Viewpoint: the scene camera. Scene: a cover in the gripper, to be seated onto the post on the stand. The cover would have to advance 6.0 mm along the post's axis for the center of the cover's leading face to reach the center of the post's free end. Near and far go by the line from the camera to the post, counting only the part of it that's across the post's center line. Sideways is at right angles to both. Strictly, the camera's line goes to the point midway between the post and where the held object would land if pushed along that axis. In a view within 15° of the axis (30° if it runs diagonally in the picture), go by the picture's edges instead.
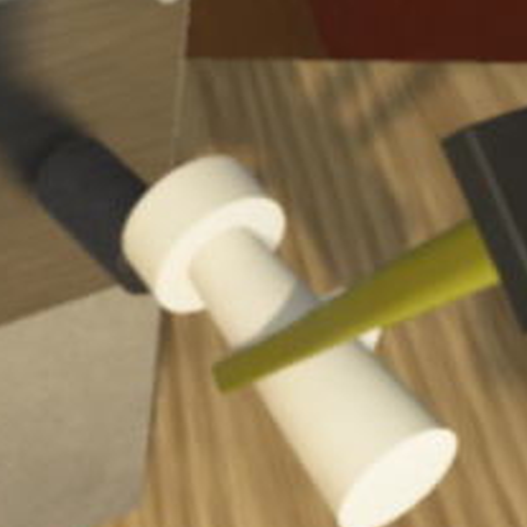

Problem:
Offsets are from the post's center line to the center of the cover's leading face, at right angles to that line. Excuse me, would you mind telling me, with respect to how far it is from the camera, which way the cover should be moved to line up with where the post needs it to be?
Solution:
Farther from the camera

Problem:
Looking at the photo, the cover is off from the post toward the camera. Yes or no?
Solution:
Yes

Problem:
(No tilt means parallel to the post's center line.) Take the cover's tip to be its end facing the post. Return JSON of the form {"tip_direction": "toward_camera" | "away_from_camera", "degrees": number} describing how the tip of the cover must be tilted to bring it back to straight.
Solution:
{"tip_direction": "away_from_camera", "degrees": 8}

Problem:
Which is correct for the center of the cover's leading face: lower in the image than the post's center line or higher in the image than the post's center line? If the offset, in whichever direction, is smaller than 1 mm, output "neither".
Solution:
higher

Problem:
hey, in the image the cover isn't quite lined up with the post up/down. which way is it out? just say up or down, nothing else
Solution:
up

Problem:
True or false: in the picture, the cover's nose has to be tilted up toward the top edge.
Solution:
False

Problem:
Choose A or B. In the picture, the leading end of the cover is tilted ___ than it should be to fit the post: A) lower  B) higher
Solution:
B

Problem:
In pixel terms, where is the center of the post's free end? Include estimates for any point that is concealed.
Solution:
(161, 261)

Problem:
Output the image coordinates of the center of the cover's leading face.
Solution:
(186, 211)

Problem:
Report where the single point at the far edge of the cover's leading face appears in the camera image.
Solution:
(214, 237)

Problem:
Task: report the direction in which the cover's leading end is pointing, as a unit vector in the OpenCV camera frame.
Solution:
[-0.53, -0.58, 0.62]

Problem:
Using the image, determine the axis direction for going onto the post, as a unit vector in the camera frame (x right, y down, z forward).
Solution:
[-0.57, -0.41, 0.71]

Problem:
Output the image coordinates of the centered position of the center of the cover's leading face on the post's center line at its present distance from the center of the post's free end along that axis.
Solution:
(179, 278)

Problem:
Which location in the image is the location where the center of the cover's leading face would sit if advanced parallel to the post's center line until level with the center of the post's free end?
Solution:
(167, 194)

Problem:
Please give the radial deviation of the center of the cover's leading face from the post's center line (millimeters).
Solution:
15 mm
